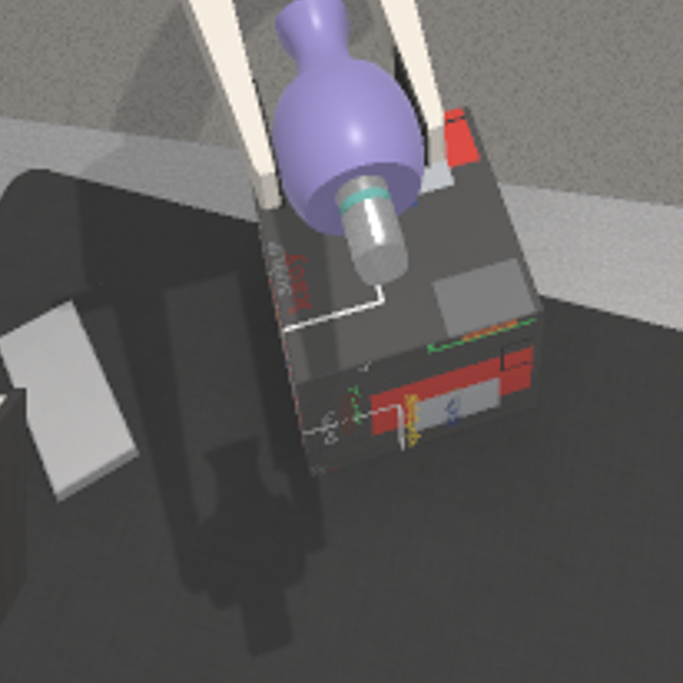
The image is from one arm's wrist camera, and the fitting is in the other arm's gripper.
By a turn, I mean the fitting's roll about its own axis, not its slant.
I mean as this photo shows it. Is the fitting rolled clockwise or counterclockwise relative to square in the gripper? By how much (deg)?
counterclockwise, 7 degrees
